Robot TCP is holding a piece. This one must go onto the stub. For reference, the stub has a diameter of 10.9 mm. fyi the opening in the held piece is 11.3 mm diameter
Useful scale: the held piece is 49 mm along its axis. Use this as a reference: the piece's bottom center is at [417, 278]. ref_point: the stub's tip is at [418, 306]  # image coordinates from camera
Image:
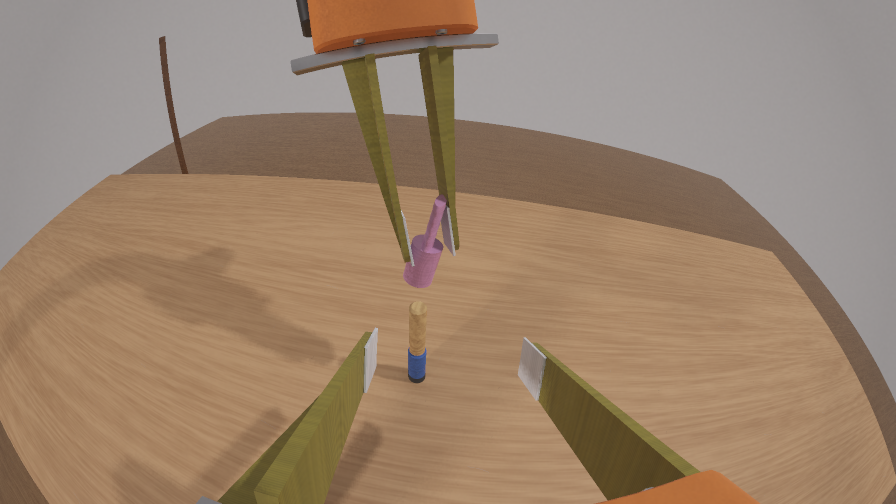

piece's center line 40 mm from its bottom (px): [436, 216]
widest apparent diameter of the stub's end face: 13 px
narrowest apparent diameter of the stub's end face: 10 px
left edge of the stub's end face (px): [411, 306]
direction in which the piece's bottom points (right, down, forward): [-0.28, 0.79, 0.54]
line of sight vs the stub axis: 43 deg
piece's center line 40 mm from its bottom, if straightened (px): [419, 216]
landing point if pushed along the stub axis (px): [416, 304]
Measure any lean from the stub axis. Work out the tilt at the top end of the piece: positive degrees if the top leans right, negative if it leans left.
+12°
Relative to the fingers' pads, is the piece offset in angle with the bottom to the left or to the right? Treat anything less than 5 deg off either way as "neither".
left
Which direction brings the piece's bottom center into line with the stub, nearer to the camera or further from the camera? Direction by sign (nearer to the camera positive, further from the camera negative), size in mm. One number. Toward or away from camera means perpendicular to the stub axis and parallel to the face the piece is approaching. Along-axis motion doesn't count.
1.7
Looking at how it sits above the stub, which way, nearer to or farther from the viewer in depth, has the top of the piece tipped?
Away from the viewer
